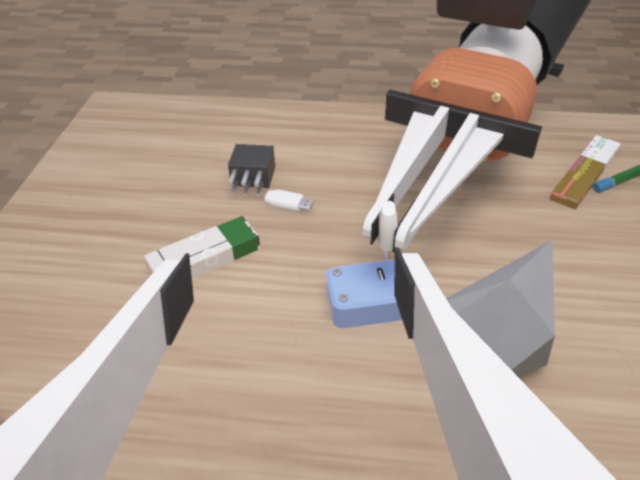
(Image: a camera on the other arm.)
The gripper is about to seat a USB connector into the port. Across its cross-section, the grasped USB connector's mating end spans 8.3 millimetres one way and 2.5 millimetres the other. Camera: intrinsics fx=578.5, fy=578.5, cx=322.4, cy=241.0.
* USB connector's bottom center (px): (387, 251)
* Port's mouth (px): (381, 274)
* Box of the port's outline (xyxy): [376, 267, 385, 280]
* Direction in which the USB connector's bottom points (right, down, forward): [0.07, 0.65, 0.76]
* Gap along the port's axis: 22.7 mm
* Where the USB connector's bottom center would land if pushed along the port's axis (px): (384, 283)
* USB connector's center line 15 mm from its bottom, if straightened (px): (389, 227)
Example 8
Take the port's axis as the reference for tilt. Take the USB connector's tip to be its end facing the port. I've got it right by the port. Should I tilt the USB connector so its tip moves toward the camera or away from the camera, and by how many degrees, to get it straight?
Tip toward the camera, 6°
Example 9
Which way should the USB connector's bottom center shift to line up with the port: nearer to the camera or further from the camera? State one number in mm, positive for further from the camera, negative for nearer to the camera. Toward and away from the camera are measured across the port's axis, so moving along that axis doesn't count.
6.3
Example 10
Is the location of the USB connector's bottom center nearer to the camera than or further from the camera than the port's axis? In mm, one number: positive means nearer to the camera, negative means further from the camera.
6.3
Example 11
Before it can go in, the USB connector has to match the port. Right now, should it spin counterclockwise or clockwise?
counterclockwise
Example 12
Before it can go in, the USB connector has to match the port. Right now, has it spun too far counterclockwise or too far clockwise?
clockwise
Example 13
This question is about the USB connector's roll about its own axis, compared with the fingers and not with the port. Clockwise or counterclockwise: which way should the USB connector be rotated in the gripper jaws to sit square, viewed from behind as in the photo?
Clockwise
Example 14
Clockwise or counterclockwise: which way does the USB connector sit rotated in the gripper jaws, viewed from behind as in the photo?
Counterclockwise
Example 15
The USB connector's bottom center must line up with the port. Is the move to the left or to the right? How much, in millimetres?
2.1 mm left
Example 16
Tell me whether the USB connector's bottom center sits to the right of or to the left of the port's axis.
Right
